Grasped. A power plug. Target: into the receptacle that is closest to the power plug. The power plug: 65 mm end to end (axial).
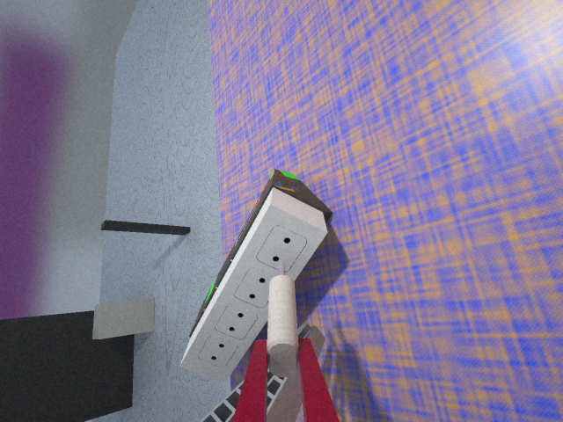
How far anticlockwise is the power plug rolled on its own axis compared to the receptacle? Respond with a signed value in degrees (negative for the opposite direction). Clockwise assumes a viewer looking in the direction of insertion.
29
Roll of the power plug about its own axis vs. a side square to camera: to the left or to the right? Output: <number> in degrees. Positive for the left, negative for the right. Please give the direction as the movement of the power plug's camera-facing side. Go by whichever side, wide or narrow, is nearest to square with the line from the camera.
1
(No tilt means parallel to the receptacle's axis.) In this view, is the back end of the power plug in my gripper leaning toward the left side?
No
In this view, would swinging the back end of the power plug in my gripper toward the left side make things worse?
No
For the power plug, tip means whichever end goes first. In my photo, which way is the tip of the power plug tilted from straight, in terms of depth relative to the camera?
Toward the camera
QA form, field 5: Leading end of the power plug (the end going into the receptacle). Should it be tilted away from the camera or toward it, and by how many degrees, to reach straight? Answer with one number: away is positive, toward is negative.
6°
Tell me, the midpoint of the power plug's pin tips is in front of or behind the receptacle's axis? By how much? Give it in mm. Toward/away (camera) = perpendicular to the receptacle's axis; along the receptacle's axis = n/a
3.6 mm behind
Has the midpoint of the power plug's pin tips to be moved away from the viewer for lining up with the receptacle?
No
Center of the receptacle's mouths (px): (281, 249)
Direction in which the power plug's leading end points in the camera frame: [-0.01, -0.50, 0.86]
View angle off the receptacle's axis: 32 degrees
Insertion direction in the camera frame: [0.03, -0.41, 0.91]
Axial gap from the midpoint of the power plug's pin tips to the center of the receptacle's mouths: 25.0 mm
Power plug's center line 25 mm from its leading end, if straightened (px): (281, 297)
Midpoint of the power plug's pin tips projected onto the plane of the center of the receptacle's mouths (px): (282, 253)
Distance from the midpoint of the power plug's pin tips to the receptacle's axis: 3.8 mm
